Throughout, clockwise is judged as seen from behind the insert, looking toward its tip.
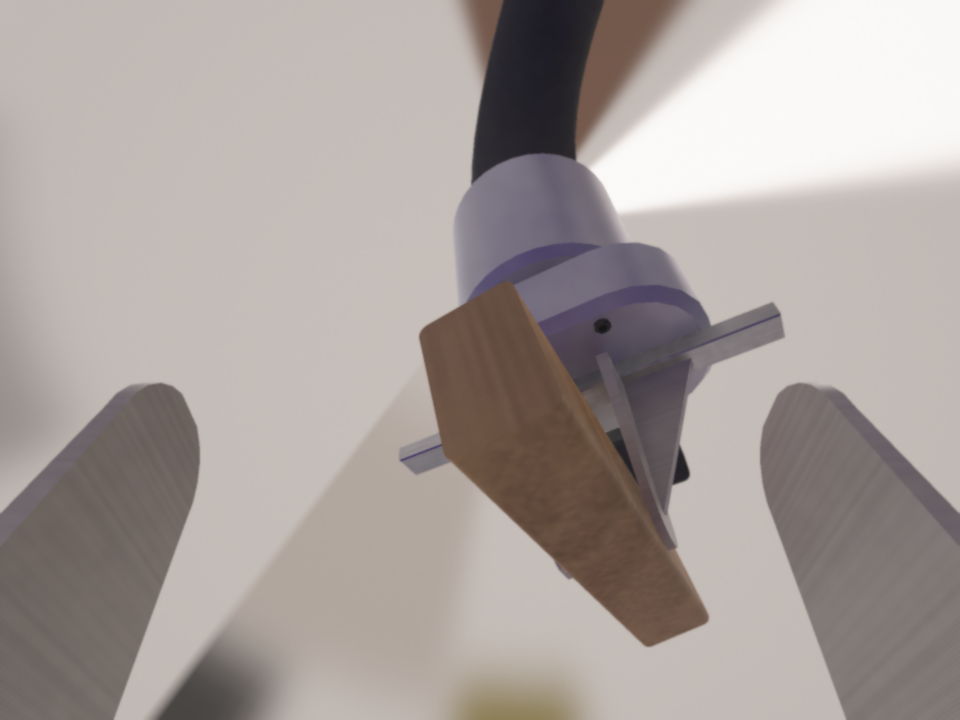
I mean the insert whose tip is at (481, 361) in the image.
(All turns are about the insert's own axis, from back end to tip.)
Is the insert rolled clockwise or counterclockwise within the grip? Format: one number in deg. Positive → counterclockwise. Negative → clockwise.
-8
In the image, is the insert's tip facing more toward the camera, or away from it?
Toward
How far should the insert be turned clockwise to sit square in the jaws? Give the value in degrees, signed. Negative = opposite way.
-8
